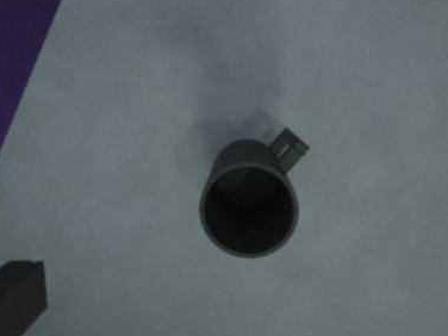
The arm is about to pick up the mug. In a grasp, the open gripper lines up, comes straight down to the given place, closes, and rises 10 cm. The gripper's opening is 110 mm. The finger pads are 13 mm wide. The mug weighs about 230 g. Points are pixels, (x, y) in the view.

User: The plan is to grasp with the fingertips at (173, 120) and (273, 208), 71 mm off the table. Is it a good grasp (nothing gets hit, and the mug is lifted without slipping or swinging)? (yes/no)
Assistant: no
